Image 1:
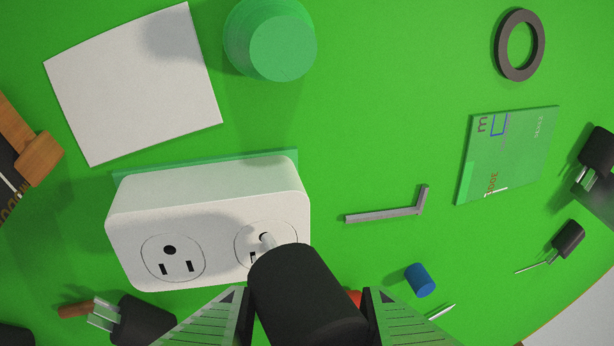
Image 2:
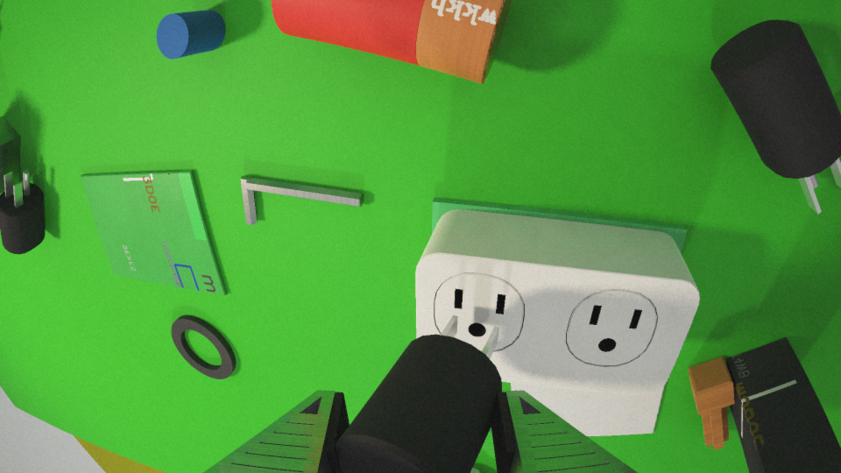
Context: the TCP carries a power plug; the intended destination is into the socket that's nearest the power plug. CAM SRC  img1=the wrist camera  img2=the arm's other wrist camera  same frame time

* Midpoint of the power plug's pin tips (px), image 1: [267, 247]
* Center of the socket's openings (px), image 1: [266, 247]
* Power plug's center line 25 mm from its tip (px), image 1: [291, 290]
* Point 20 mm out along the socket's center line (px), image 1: [274, 281]
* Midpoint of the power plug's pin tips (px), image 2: [474, 341]
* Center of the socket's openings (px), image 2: [478, 315]
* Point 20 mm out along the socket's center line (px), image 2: [467, 359]
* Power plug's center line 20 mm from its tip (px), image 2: [449, 386]
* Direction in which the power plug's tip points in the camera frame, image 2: [0.42, -0.44, 0.79]
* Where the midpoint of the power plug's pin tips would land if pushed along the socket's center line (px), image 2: [477, 329]
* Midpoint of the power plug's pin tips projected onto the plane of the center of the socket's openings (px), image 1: [265, 237]
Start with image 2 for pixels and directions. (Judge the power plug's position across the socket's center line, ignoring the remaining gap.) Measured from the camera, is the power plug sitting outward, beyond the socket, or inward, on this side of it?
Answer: Outward
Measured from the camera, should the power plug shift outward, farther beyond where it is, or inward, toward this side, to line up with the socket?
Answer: Inward
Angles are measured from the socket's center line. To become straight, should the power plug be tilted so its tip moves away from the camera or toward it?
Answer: It should be tilted so its tip moves away from the camera.
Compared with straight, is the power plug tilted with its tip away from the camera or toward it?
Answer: It's tilted with its tip toward the camera.
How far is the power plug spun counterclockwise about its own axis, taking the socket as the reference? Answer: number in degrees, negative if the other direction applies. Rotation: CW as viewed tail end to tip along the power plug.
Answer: -0.5
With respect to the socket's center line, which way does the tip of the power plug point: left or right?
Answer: Right
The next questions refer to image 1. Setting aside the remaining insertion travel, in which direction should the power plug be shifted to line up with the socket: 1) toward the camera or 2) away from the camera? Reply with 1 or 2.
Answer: 2
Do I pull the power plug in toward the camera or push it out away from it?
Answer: Push it out away from the camera, 5.5 mm.
